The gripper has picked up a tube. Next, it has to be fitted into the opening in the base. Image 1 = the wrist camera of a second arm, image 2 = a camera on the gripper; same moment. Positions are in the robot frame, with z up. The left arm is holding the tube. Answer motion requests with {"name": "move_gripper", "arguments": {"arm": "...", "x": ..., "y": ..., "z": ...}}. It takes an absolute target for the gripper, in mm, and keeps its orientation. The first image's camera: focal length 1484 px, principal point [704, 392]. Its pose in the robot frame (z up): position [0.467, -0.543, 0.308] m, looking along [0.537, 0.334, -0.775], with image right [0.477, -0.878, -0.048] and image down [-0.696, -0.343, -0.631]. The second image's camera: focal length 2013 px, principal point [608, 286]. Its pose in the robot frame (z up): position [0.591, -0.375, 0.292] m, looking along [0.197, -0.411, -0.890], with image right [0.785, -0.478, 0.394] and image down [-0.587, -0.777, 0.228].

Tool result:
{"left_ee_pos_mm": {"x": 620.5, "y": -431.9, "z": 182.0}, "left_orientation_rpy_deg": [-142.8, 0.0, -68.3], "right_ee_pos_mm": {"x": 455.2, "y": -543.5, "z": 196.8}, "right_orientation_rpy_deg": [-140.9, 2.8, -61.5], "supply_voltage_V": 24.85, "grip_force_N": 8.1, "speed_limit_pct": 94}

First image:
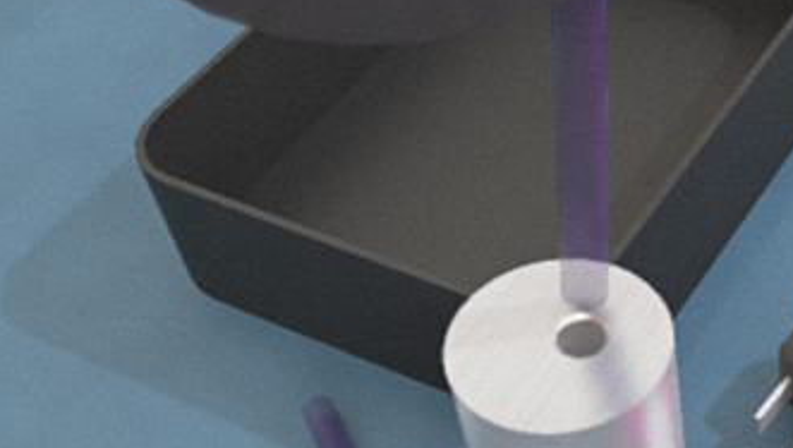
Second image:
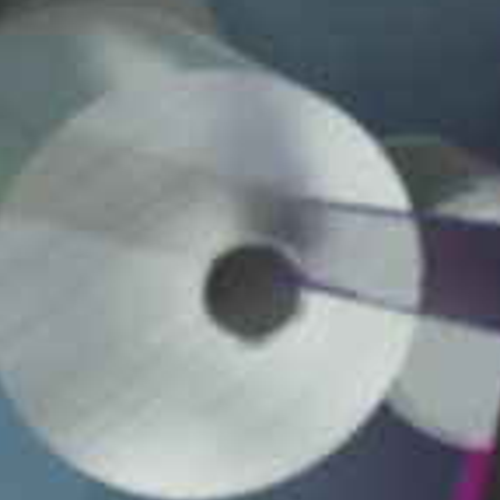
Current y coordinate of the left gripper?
-431.9 mm

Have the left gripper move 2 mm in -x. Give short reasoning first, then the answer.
Now at {"x": 620.5, "y": -431.9, "z": 182.0}
Move by {"x": -2.0, "y": 0.0, "z": 0.0}
x: 620.5 - 2.0 = 618.5
y: -431.9 + 0.0 = -431.9
z: 182.0 + 0.0 = 182.0
Final answer: {"name": "move_gripper", "arguments": {"arm": "left", "x": 618.5, "y": -431.9, "z": 182.0}}

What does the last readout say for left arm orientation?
[-142.8, 0.0, -68.3]
